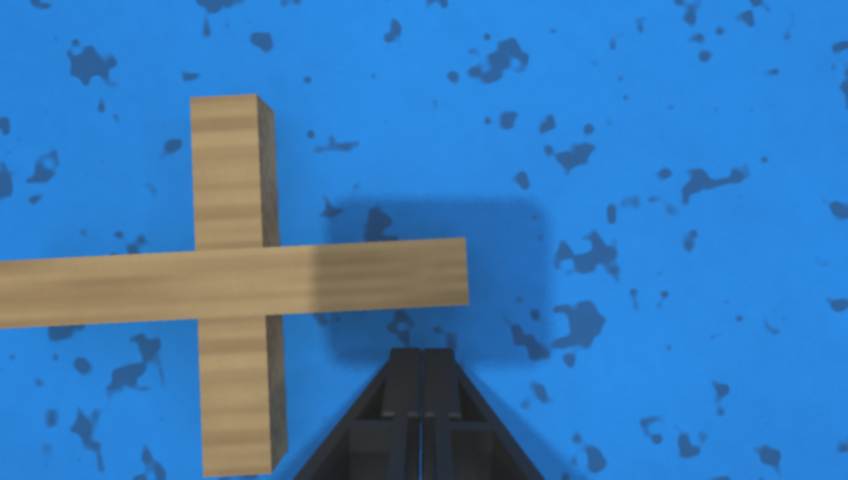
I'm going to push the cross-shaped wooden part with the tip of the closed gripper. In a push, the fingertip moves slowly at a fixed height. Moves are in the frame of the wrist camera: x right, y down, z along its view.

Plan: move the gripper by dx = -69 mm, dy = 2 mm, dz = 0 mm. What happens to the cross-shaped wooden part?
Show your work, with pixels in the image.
The push goes from [421, 376] to [122, 384].
In the image, it goes mostly left.
The center of mass is at [241, 281].
The push's line passes below the center of mass.
Pushing left, below the center of mass, turns it clockwise.
Answer: It slides, and turns clockwise by about 45° (seen from above).
